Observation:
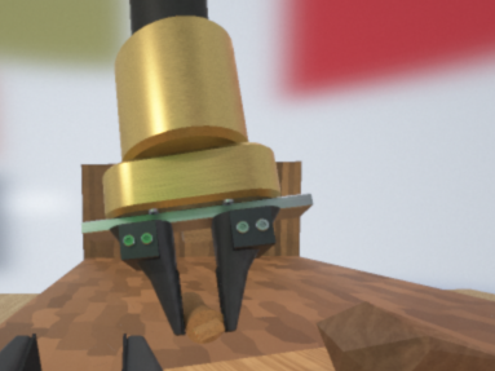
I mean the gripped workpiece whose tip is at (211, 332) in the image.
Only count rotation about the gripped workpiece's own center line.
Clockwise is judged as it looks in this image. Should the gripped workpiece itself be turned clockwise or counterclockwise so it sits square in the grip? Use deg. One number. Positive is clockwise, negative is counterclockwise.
16
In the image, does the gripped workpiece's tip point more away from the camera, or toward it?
toward
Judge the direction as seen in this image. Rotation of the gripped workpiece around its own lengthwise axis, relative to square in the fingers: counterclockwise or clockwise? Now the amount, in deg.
16 deg counterclockwise
